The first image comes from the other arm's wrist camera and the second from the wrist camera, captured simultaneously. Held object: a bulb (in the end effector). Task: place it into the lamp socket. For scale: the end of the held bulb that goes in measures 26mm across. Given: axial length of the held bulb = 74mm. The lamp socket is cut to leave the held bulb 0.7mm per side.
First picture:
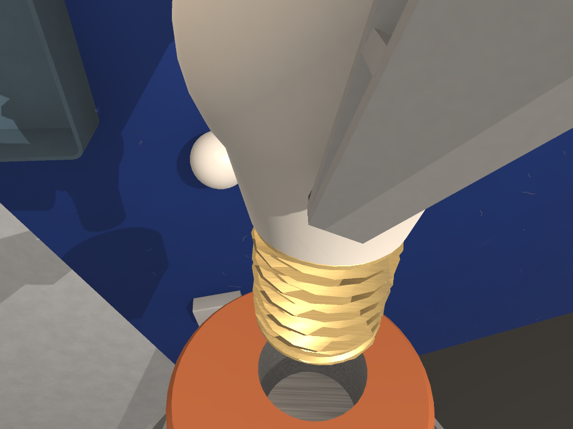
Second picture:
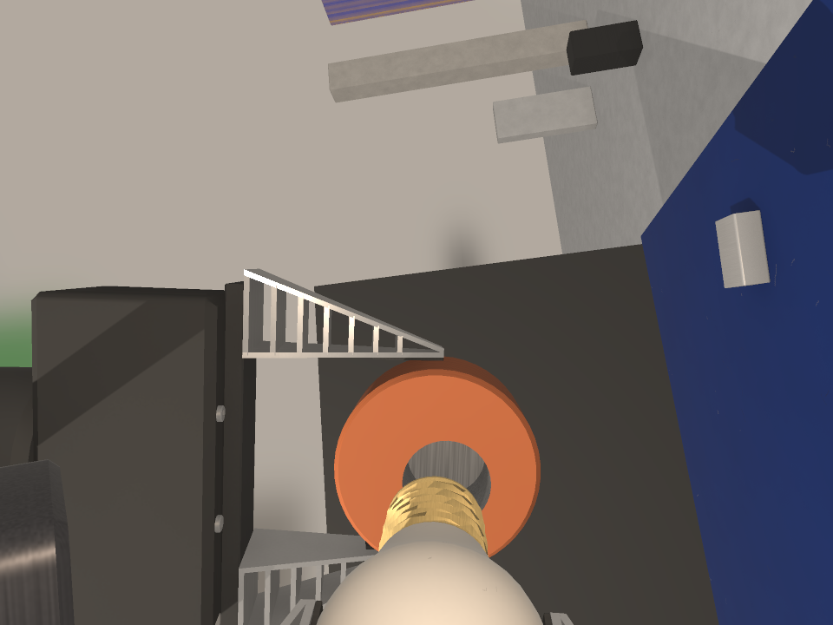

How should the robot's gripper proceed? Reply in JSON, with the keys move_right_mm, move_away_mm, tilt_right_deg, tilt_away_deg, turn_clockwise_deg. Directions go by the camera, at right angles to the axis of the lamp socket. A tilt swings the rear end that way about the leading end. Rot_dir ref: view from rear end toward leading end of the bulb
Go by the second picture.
{"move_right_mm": 3.3, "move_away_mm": 0.1, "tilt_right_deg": 0, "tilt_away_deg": -2, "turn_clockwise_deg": 0}

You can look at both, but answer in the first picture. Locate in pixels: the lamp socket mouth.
[312, 365]

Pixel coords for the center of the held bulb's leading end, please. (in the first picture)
[316, 311]

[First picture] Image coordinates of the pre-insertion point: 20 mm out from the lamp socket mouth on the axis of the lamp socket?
[315, 314]

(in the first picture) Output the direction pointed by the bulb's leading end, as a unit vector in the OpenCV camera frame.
[-0.03, 0.80, 0.60]

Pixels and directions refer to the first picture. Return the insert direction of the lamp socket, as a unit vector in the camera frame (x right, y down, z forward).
[0.01, 0.80, 0.60]

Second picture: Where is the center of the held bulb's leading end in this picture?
[434, 520]

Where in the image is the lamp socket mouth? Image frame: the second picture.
[446, 484]

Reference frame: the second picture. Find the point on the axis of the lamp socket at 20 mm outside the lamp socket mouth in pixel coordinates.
[446, 512]

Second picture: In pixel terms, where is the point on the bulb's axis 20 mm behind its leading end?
[433, 563]

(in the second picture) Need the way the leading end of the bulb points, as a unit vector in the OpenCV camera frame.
[0.05, -0.12, 0.99]

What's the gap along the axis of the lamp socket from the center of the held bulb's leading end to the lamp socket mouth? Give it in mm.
25 mm

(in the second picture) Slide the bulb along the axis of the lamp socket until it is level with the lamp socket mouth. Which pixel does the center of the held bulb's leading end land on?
[435, 483]

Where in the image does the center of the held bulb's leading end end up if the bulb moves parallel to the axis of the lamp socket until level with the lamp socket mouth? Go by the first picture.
[312, 377]

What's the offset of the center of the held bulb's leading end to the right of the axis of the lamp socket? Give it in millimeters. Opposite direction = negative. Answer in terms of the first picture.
0
